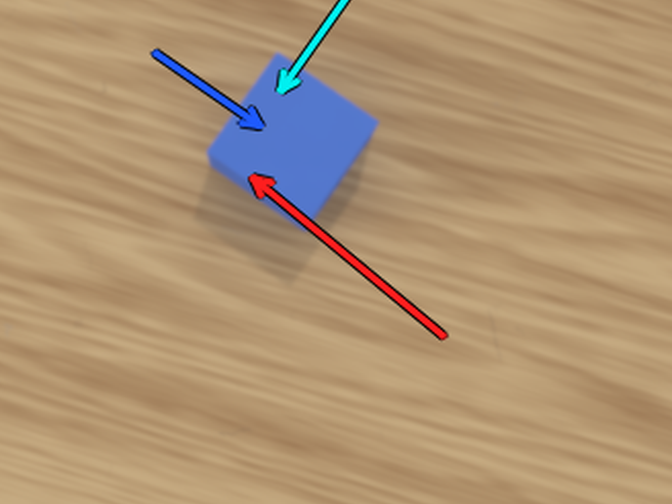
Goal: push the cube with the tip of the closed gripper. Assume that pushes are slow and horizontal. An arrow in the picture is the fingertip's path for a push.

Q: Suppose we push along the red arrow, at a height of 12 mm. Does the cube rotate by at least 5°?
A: Yes
